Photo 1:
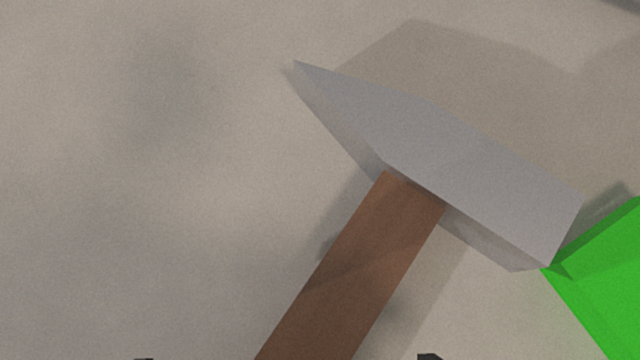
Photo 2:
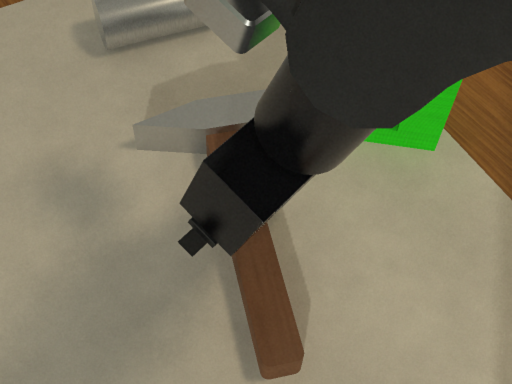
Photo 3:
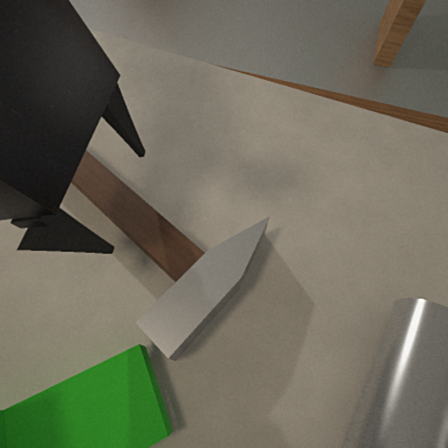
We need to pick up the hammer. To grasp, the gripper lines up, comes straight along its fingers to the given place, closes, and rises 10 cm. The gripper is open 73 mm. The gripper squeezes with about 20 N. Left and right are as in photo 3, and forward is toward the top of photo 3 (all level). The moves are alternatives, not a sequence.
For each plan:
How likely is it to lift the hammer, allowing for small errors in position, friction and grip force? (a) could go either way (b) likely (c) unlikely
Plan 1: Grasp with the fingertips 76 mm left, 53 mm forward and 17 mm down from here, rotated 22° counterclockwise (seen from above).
c
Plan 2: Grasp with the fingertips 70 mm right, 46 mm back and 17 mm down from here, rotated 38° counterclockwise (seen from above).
b
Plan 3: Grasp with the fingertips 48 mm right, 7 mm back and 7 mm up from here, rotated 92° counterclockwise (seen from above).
c
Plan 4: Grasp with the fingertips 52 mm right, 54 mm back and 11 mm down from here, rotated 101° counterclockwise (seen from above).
a
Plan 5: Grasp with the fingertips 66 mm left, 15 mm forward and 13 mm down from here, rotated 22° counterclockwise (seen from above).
c
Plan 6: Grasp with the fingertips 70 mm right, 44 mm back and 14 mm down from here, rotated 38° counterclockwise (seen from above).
b
